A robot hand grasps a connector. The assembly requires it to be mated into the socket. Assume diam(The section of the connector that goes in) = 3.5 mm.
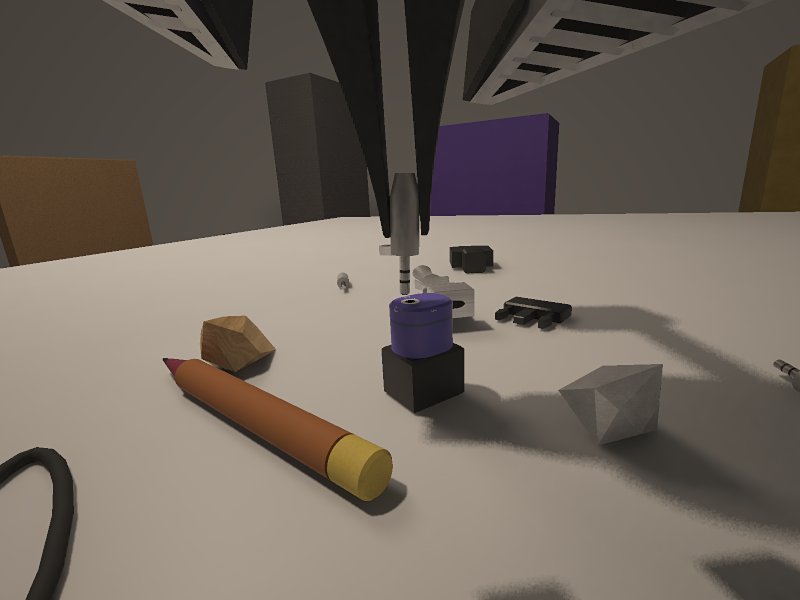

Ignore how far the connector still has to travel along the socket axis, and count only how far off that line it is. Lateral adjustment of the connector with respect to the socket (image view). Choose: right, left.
Right
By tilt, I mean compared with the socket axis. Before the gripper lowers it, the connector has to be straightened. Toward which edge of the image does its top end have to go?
Left
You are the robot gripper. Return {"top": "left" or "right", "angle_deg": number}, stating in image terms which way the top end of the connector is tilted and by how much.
{"top": "right", "angle_deg": 3}
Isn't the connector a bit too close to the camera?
Yes
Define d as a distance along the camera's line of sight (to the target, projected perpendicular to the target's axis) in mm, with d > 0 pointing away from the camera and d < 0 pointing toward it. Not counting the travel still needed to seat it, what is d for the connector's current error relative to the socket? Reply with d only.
-2.6
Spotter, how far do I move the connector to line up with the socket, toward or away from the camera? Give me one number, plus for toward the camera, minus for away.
-2.6 mm
